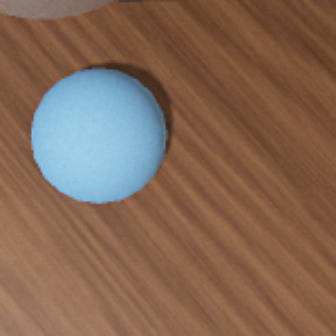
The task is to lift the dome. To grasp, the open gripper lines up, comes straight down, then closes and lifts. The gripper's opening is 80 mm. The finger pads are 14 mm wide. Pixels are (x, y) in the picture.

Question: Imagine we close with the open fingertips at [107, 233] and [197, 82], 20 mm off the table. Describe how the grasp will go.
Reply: It slips out as the fingers close.
